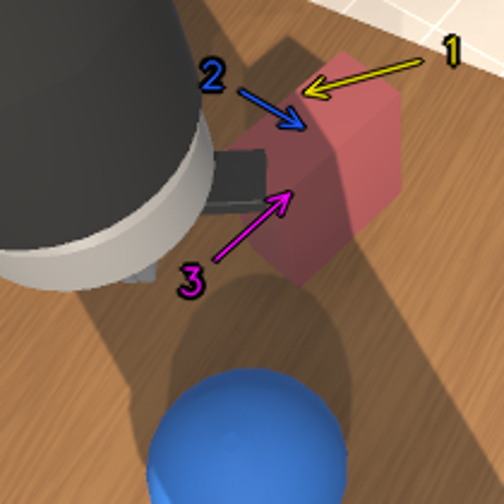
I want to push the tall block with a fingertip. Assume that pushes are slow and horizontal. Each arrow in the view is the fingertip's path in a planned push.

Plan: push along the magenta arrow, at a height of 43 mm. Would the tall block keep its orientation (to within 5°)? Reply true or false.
true
